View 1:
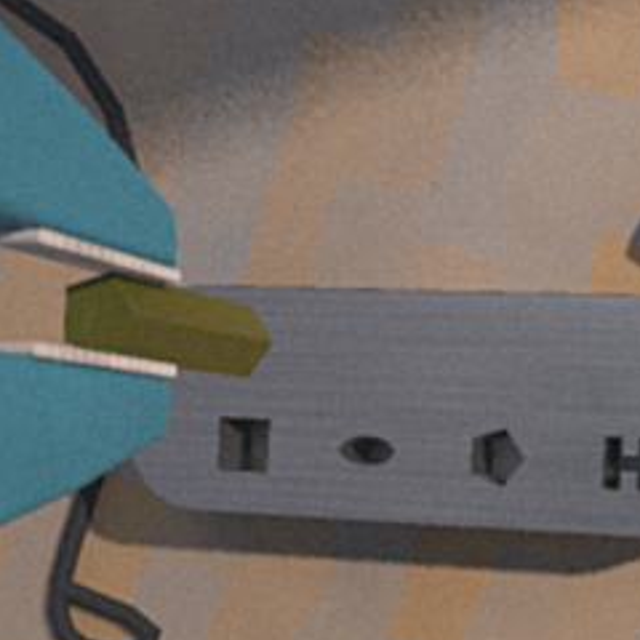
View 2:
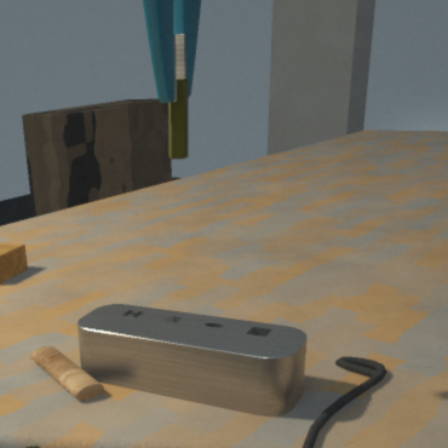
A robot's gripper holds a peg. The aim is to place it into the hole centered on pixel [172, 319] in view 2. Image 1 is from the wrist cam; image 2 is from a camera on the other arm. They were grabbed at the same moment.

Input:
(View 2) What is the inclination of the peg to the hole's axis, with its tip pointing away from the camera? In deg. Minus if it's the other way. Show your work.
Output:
If it were straight, the peg would be seen about 82° from end-on
It's seen about 83° from end-on
Its back end leans 83 - 82 = 1° farther from the camera, so its tip points closer to the camera
=> -1
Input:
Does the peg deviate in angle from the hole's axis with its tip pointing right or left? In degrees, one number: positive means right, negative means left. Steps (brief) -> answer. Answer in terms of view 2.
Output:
Tip at [178, 158]
30 mm back along its center line: [177, 82]
If it were straight, that would be at [177, 82]
The difference has a component of 0.7 px right
At about 2.47 px/mm, that's 0.7 / 2.47 = 0.3 mm
Its back end leans asin(0.3 / 30) = 1° that way, so its tip points left
=> -1
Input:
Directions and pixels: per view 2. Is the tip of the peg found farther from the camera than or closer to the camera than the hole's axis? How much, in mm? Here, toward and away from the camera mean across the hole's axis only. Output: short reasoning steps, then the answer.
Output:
View 2: tip at [178, 158], hole at [172, 319]
View 1: tip at [239, 341], hole at [495, 457]
Let g be the gap along the axis, d the offset away from view 2's camera, and s the offset to the right in view 2
s ≈ 4.2 mm
In view 2 it looks 68.9 mm out along the axis: 0.93 g + 0.36 d = 68.9
In view 1 it looks -10.9 mm across the axis (down is positive): 0.89 d + 0.45 s = -10.9
Solving: g = 79.6 mm, d = -14.4 mm
=> closer, 14.4 mm
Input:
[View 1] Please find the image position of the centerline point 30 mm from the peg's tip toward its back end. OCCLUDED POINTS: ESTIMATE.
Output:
[104, 316]
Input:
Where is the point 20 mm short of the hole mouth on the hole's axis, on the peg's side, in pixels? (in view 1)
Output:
[462, 454]
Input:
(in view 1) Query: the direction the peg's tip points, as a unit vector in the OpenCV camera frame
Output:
[0.25, -0.05, 0.97]
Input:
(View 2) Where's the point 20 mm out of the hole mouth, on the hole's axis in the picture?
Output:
[171, 280]
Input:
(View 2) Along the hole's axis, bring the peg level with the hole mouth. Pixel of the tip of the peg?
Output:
[181, 329]
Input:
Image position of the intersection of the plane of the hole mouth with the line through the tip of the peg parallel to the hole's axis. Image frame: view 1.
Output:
[440, 386]
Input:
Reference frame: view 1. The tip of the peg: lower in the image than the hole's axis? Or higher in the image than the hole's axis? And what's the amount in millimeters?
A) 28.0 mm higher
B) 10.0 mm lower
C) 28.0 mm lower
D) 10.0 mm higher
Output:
D
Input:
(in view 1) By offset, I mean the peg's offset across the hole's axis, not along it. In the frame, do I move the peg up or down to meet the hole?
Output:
down
